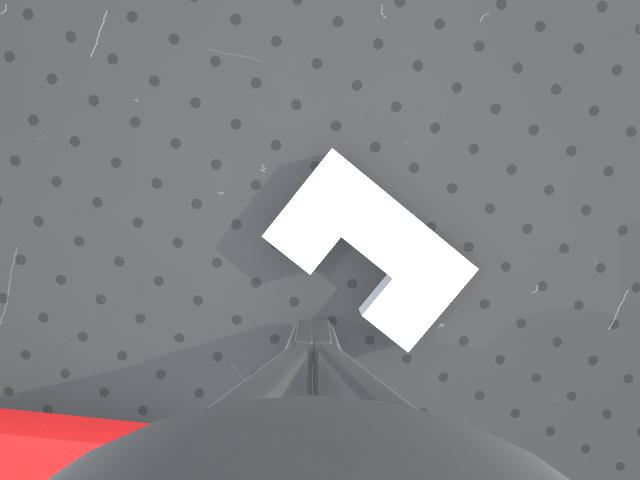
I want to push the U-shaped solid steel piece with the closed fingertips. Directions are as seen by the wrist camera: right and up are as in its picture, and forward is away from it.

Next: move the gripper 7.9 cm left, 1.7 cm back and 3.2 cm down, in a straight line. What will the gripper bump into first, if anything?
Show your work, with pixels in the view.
Path of the gripper's tip: [313, 350] to [87, 454]
Height above the table: 0.6 cm to 2.5 cm
Nothing is in the way.
Answer: Nothing
